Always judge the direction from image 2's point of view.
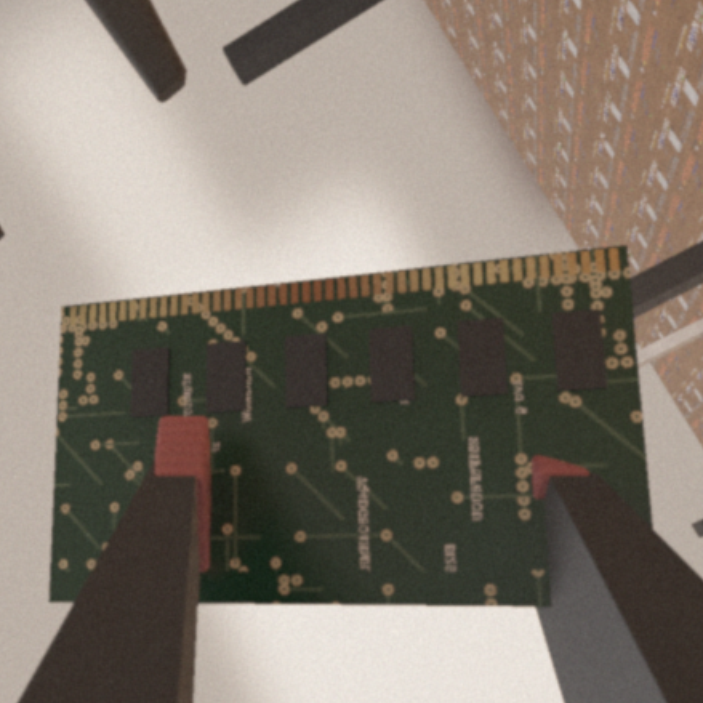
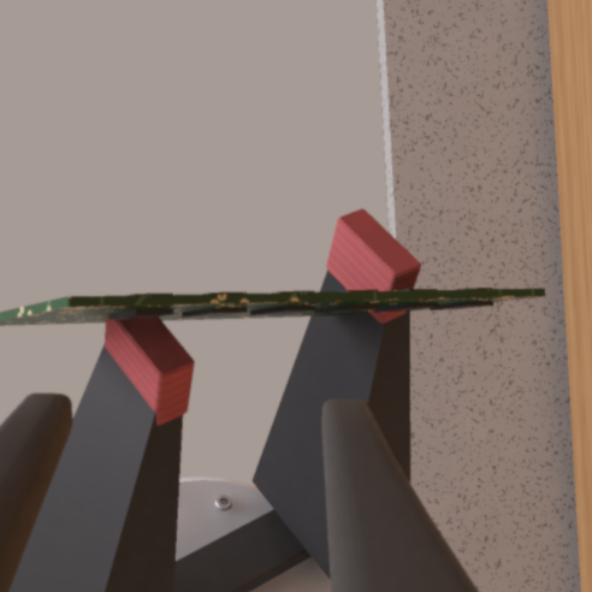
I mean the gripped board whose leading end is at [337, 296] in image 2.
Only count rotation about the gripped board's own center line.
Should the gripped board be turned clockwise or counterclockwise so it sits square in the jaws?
Counterclockwise
